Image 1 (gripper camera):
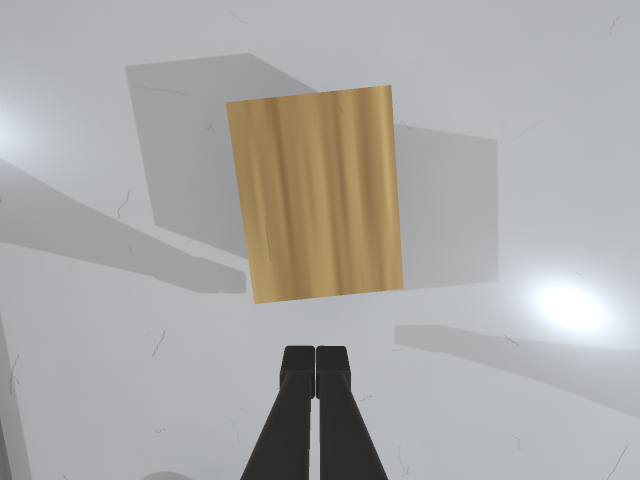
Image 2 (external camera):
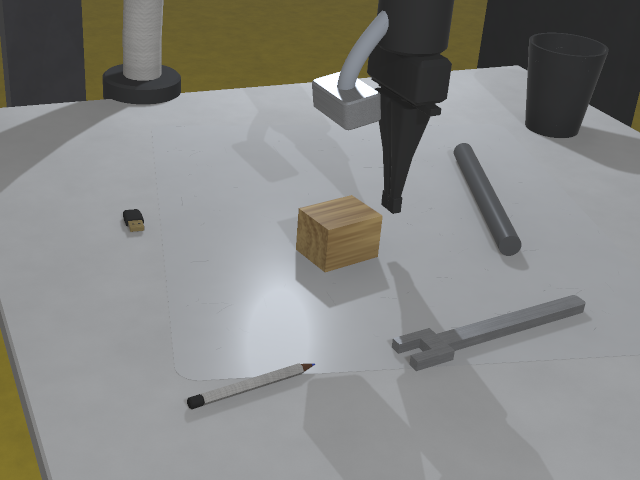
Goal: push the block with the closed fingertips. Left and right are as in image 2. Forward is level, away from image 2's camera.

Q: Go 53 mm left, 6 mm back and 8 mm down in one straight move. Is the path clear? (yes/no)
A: no
